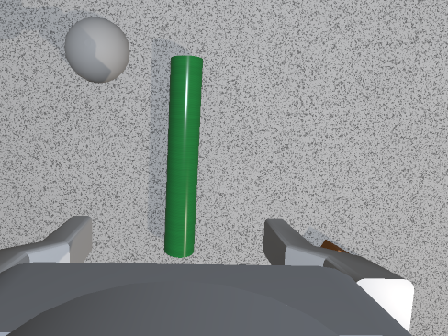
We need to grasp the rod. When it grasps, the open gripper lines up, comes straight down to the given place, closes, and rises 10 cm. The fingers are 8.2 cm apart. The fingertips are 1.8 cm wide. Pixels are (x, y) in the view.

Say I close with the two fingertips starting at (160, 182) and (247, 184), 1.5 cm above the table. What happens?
It's held firmly, and lifts cleanly.
